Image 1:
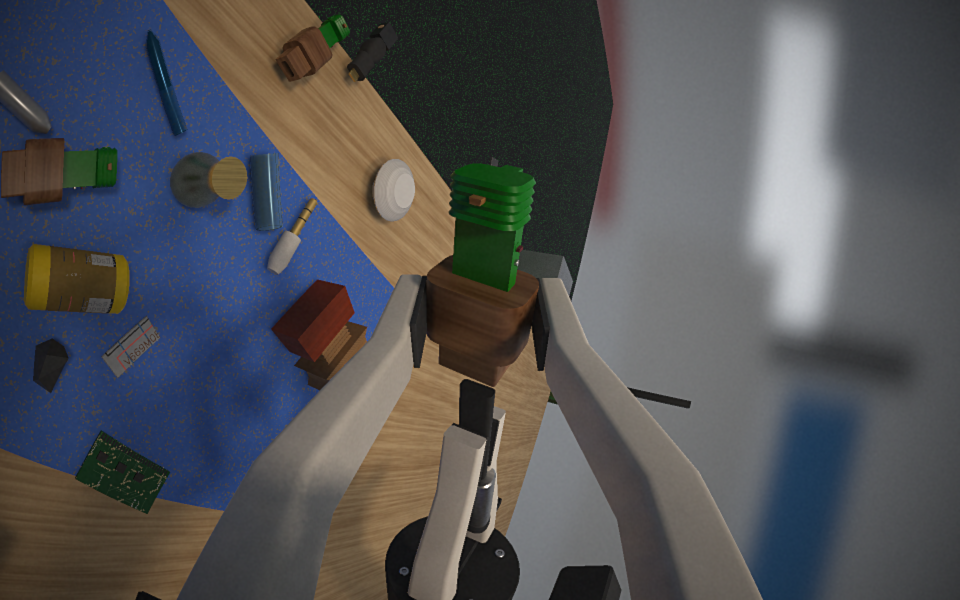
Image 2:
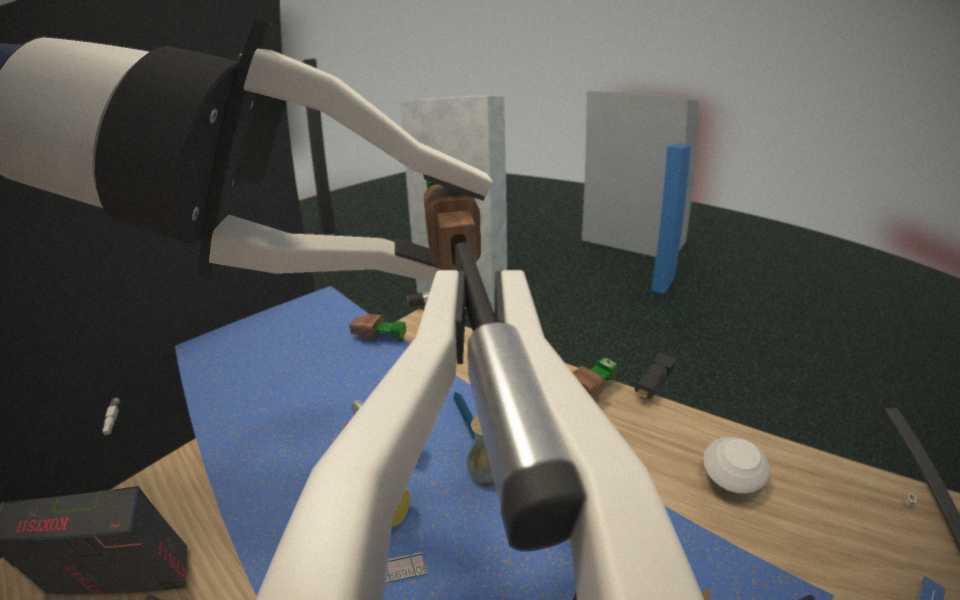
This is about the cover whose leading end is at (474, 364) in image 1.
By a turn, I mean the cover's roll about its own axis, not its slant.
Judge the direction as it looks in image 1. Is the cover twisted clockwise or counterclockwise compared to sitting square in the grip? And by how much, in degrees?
26 degrees clockwise
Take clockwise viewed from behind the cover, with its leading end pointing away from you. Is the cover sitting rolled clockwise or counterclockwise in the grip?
Clockwise
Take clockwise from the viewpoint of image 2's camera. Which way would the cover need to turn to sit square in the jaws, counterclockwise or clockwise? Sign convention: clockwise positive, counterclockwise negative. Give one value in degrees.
26
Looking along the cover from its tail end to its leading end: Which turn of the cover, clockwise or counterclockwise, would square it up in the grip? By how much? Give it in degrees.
26 degrees counterclockwise
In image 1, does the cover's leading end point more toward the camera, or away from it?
Away
